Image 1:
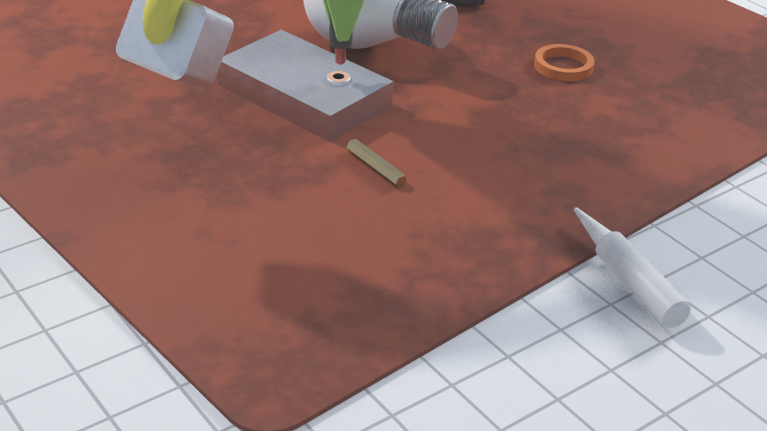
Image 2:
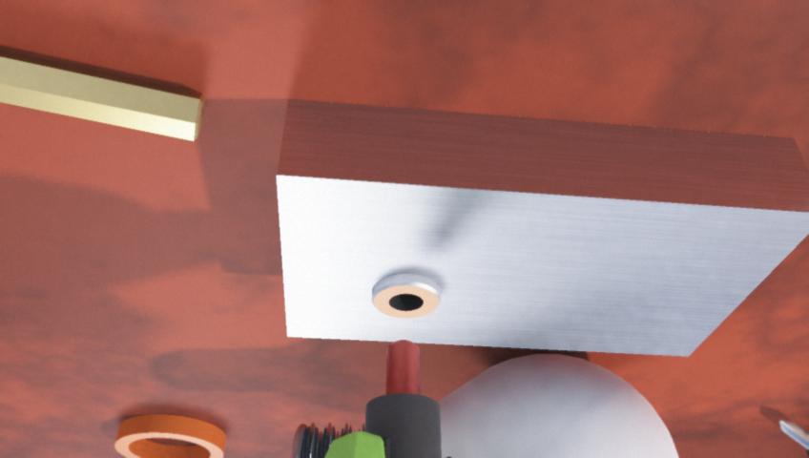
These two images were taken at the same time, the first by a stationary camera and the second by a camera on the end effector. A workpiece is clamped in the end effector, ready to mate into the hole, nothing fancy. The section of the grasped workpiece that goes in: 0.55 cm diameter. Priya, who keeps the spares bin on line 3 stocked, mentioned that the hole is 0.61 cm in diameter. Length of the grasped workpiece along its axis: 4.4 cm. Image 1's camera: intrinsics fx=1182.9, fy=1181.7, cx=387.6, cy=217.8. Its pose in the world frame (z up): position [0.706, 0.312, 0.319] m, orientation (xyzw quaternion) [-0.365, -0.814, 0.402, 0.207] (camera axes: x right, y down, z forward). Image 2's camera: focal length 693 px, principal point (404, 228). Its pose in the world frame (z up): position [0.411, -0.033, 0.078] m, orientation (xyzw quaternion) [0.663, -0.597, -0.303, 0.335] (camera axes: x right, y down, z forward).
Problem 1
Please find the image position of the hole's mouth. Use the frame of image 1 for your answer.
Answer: (338, 76)

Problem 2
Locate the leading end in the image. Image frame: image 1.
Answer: (340, 62)

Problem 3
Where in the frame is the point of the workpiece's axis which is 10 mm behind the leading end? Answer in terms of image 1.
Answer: (340, 45)

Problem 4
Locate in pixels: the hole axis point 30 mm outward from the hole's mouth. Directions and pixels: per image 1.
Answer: (339, 23)

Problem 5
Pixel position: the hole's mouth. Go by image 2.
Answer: (406, 302)

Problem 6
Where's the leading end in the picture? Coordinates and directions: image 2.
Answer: (403, 344)

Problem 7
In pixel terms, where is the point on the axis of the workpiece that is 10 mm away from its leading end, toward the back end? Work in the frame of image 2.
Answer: (403, 401)

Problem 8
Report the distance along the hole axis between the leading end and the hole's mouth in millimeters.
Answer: 7.9 mm

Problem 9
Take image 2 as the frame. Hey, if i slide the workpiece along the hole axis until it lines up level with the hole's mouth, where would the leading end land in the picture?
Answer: (403, 303)

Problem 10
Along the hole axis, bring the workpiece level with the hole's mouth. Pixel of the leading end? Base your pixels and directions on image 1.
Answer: (340, 76)

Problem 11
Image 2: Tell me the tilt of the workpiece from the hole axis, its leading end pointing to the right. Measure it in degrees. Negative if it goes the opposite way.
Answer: 0

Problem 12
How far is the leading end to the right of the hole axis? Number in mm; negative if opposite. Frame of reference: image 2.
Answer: -0.5

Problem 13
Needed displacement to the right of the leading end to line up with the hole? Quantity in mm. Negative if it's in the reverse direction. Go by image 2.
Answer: +0.5

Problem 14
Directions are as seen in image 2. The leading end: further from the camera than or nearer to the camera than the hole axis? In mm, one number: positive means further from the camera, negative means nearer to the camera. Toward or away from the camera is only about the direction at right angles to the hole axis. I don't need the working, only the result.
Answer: +0.5
